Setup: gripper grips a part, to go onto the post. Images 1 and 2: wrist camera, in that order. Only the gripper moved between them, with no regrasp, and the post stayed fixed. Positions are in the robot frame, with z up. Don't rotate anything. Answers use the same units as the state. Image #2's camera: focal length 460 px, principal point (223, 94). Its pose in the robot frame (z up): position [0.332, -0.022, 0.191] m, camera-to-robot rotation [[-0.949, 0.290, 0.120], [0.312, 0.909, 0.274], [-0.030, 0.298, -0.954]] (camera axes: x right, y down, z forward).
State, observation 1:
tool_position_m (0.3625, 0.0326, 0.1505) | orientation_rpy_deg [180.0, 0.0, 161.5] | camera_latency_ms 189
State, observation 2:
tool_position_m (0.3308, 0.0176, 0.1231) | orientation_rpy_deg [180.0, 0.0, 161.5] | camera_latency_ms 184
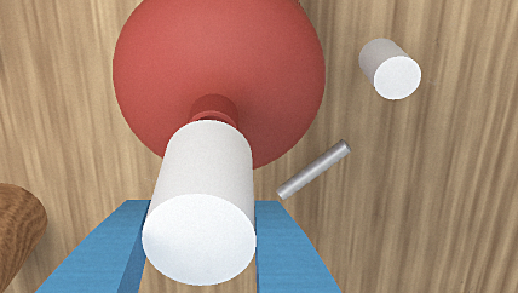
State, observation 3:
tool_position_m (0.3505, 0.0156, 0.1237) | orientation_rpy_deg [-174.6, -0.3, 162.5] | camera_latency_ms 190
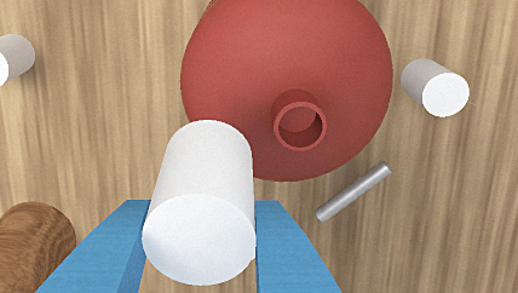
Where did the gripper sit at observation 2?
(0.3308, 0.0176, 0.1231)

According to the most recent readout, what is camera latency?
190 ms

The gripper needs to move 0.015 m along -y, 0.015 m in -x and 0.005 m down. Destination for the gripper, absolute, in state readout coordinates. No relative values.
(0.3355, 0.0006, 0.1187)
